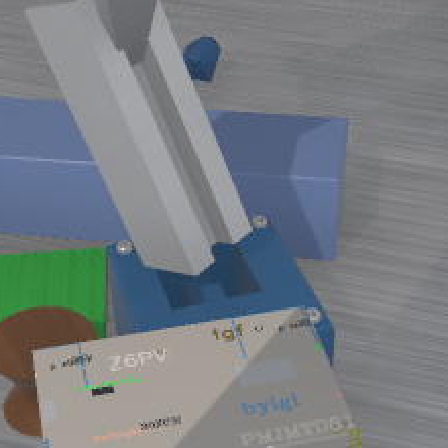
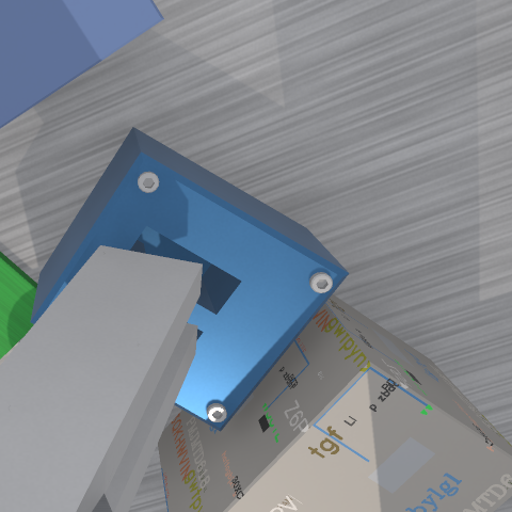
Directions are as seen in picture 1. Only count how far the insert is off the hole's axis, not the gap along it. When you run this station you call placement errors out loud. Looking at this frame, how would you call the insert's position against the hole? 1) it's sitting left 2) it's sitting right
1

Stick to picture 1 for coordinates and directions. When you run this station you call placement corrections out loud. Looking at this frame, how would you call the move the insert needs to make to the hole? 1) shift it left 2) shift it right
2

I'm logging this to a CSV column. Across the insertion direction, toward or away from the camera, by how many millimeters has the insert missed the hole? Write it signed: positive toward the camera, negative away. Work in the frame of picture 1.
-4.7

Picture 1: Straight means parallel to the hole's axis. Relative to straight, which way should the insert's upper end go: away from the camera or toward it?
Its upper end should go toward the camera.

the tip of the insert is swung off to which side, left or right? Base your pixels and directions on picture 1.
right

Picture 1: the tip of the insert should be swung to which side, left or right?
left

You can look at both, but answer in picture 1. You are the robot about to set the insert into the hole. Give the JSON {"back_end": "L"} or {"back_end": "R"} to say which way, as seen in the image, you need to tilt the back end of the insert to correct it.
{"back_end": "R"}

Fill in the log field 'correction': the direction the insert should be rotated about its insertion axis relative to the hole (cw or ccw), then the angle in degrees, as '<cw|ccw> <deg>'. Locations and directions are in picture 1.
cw 30
